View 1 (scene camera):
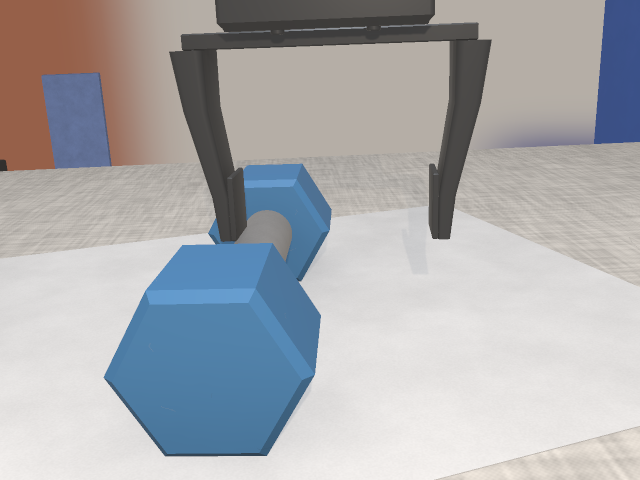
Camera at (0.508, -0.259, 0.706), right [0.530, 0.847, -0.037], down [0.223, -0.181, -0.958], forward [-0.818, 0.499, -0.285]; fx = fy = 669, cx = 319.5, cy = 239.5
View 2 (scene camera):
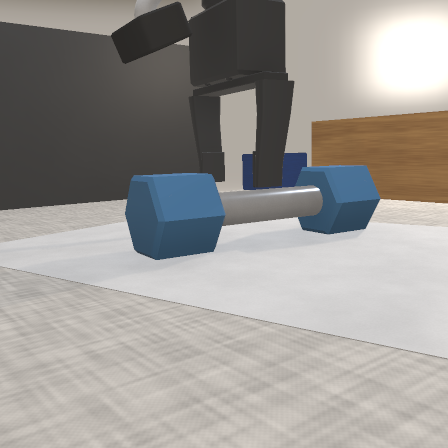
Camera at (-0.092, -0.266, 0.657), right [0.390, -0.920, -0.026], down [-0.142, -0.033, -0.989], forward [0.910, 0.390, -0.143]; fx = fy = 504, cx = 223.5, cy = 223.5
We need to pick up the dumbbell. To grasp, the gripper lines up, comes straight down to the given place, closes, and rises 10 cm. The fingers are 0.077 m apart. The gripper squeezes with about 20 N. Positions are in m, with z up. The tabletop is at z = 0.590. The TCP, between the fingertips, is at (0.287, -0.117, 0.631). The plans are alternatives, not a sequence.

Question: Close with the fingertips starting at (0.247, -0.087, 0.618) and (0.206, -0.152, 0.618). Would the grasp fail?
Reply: Yes

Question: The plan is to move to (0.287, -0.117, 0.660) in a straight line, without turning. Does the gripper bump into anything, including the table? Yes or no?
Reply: No
